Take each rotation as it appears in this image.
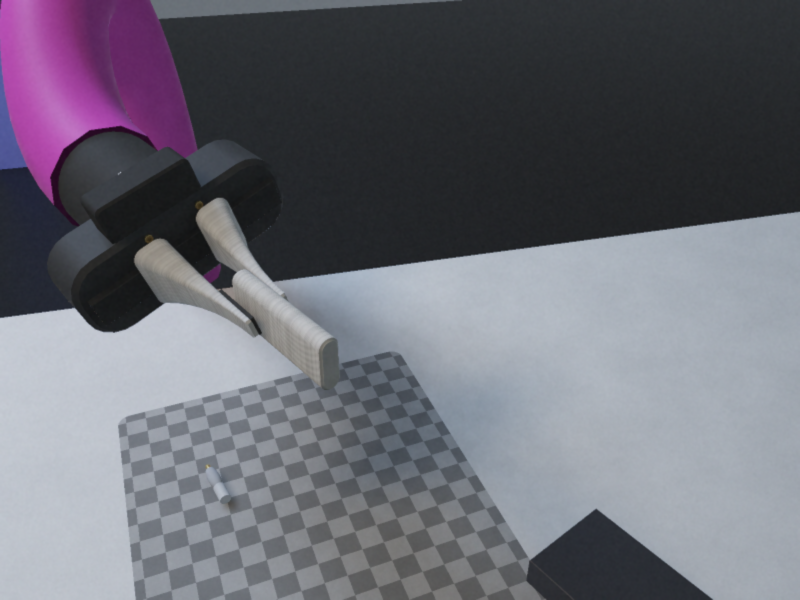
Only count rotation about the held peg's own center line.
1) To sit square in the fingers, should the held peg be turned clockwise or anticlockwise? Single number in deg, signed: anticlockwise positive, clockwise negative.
17
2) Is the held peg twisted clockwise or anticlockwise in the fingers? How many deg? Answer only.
clockwise, 17 deg
